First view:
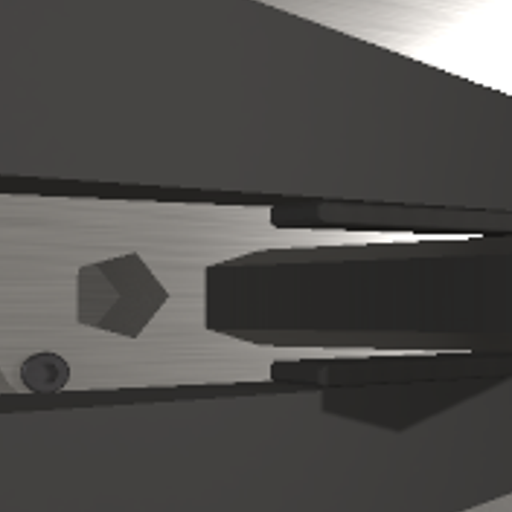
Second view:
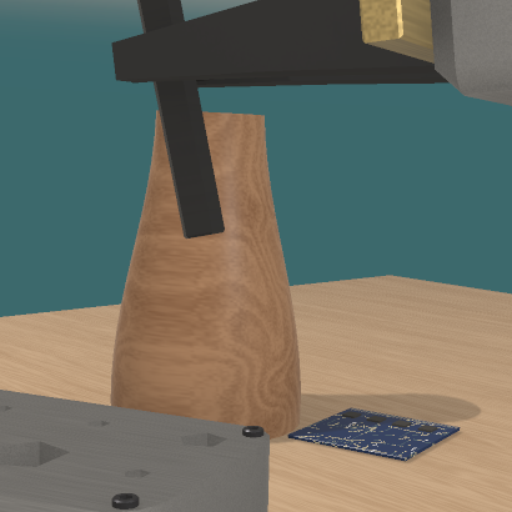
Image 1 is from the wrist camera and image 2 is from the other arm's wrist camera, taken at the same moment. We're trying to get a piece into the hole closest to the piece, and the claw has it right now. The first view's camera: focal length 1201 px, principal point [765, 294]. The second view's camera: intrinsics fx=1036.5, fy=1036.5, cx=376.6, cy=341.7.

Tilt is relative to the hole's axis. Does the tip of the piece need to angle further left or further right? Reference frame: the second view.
Further left

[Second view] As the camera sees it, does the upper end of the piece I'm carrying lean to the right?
No

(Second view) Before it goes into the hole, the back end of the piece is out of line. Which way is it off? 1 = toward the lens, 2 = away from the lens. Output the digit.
2

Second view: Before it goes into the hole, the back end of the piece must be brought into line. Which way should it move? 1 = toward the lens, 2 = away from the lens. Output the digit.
1
